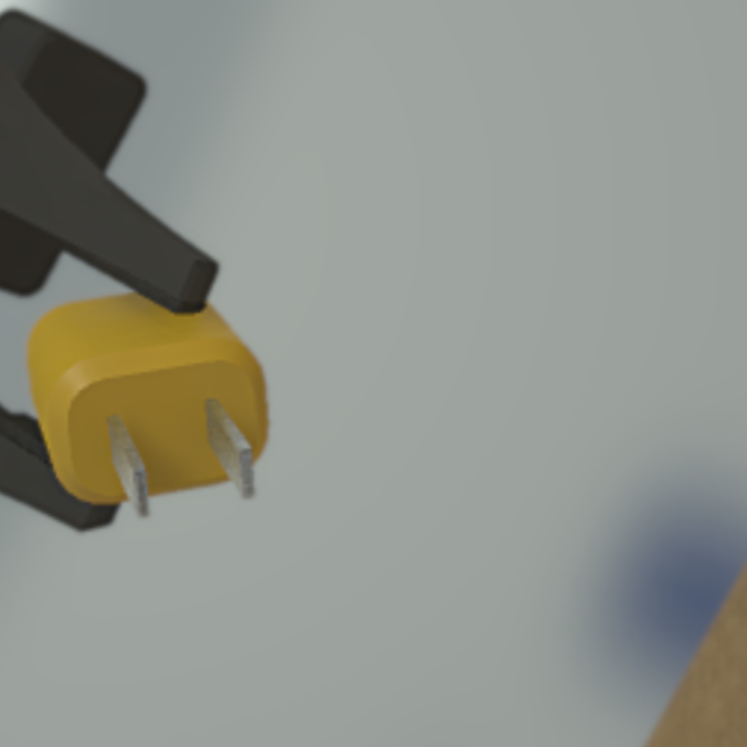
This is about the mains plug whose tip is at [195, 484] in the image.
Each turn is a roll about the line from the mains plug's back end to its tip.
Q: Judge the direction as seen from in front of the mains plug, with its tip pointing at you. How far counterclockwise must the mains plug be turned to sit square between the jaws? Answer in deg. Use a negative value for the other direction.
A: -28
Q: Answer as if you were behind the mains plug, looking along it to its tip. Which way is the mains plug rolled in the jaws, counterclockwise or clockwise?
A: Clockwise
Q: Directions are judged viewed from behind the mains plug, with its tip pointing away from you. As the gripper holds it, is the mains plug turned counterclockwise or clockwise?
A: Clockwise
